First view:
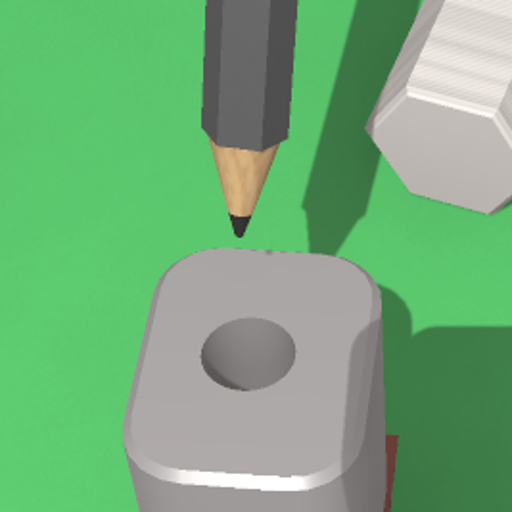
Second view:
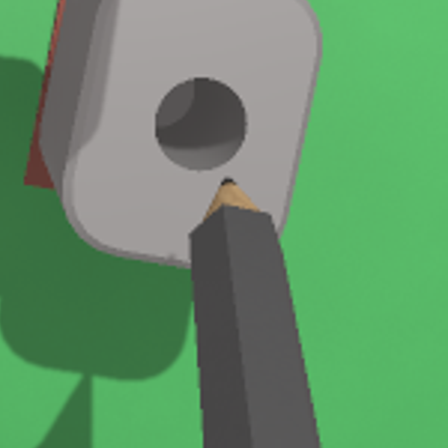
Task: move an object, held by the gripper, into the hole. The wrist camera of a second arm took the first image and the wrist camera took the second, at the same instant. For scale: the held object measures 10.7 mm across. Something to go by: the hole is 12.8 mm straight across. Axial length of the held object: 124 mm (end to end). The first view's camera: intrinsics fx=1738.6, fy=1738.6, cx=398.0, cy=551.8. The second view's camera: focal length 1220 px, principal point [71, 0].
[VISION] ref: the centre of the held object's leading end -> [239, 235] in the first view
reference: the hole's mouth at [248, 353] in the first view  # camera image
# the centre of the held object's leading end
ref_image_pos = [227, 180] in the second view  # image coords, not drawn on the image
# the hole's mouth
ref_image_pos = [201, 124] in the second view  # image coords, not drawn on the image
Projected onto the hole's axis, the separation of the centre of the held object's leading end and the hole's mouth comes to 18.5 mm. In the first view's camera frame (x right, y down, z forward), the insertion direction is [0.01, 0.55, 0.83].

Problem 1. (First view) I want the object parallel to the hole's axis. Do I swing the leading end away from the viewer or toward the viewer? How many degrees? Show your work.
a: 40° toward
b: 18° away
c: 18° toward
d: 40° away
If it were straight, the object would be seen about 44° from end-on
It's seen about 62° from end-on
Its tail end leans 62 - 44 = 18° away from the viewer, so its leading end points toward the viewer
Final answer: b
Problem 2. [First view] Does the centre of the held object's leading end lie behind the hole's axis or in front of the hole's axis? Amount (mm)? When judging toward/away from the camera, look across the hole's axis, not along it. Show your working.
The first view: leading end at [239, 235], hole at [248, 353]
The second view: leading end at [227, 180], hole at [201, 124]
Let g be the gap along the axis, d the offset away from the first view's camera, and s the offset to the right in the first view
s ≈ 0.7 mm
In the first view it looks 14.9 mm out along the axis: 0.65 g + 0.76 d = 14.9
In the second view it looks 3.3 mm across the axis (down is positive): 0.75 d + 0.66 s = 3.3
Solving: g = 18.5 mm, d = 3.8 mm
Final answer: behind, 3.8 mm
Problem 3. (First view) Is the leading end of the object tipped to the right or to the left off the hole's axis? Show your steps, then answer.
Leading end at [239, 235]
20 mm back along its center line: [247, 85]
If it were straight, that would be at [224, 114]
The difference has a component of 26.9 px to the right
At about 8.48 px/mm, that's 26.9 / 8.48 = 3.2 mm
Its tail end leans asin(3.2 / 20) = 9° that way, so its leading end points to the left
Final answer: left
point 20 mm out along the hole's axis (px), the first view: [235, 249]
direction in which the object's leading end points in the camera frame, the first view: [-0.10, 0.79, 0.61]
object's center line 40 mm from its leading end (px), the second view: [257, 403]
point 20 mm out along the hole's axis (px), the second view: [235, 152]
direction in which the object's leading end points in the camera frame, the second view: [0.05, -0.36, 0.93]
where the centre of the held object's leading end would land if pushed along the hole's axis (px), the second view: [196, 152]
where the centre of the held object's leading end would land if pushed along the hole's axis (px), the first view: [251, 331]
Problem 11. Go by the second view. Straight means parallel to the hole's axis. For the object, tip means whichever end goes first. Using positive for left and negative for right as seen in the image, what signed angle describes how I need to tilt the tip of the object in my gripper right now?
8°
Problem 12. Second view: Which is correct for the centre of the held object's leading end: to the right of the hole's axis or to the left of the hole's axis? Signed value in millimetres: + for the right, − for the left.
-0.6
